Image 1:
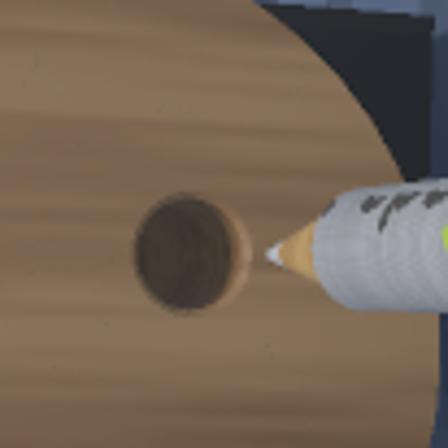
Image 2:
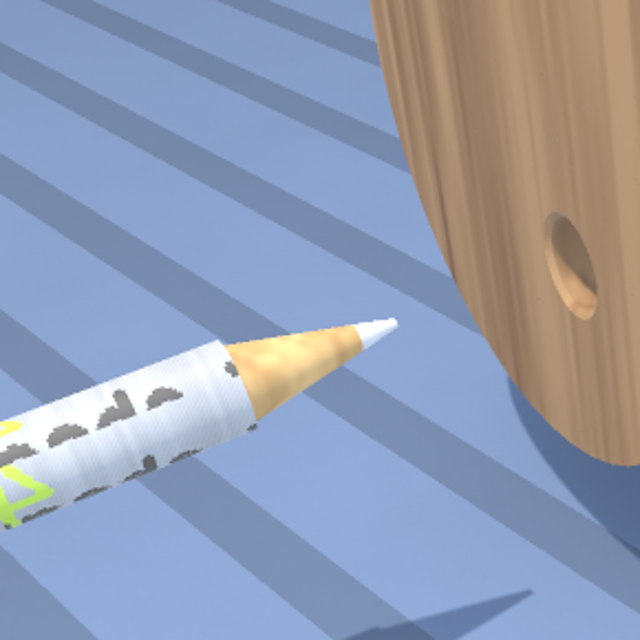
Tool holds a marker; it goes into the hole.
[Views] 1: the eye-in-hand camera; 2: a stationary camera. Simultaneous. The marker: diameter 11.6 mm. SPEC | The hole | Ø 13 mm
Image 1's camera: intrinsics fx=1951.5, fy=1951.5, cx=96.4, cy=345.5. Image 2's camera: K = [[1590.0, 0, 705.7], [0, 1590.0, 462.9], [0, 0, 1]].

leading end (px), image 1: x=272, y=254
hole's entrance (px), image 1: x=192, y=254
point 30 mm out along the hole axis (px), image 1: x=289, y=244
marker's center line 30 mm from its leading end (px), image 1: x=414, y=247
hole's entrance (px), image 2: x=569, y=266
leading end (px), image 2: x=395, y=322
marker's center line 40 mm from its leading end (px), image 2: x=80, y=445
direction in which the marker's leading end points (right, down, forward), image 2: [0.84, -0.39, 0.37]
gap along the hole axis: 24.4 mm
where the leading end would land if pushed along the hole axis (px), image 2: x=567, y=266
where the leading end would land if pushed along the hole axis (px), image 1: x=195, y=261

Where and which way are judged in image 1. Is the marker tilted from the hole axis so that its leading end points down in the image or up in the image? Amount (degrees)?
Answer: up, 1°

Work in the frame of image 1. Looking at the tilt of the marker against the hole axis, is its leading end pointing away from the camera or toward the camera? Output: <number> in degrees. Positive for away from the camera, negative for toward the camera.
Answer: -4

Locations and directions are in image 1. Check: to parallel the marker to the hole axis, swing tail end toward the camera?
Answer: yes
